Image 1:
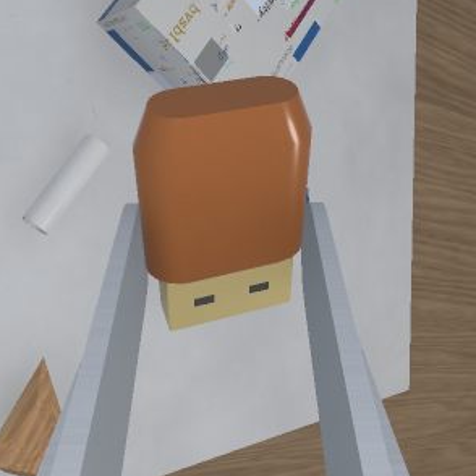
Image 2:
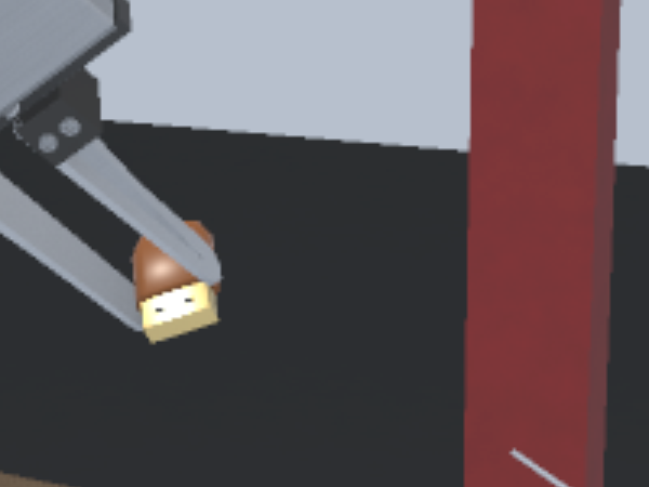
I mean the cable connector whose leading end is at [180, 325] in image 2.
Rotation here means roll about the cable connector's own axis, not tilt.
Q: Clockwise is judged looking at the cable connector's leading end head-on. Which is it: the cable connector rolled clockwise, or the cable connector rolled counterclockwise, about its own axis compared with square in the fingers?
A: clockwise
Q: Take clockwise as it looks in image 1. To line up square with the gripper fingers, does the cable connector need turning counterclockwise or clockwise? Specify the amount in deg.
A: clockwise, 18.3°
